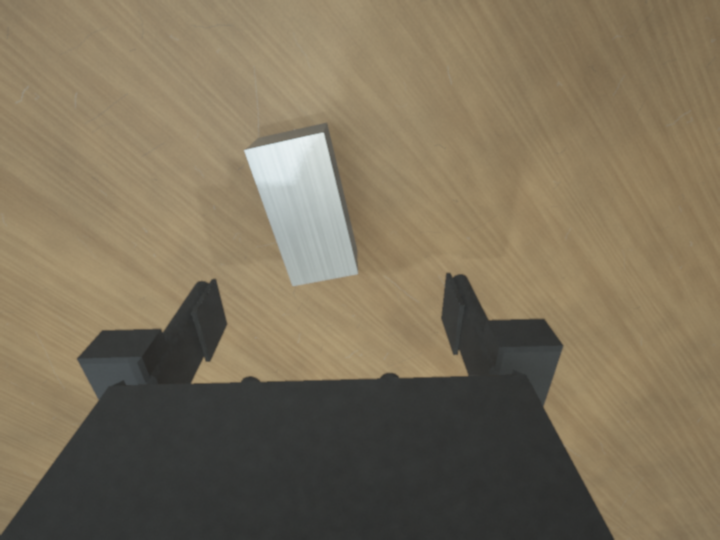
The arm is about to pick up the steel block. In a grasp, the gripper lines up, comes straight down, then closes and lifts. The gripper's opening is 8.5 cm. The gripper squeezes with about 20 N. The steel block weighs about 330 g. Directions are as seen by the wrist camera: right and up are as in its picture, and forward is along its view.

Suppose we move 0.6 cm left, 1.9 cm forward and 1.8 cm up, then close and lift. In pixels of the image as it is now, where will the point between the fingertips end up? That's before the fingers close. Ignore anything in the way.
(322, 255)

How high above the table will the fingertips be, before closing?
2.1 cm

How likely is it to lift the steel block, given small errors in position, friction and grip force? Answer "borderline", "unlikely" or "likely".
borderline

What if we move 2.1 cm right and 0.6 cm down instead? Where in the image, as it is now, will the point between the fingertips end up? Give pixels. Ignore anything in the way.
(387, 314)

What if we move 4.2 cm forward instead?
(339, 292)

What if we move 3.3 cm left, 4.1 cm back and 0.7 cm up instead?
(201, 283)

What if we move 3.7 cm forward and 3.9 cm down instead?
(338, 374)

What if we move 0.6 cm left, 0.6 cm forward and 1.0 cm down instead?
(320, 321)
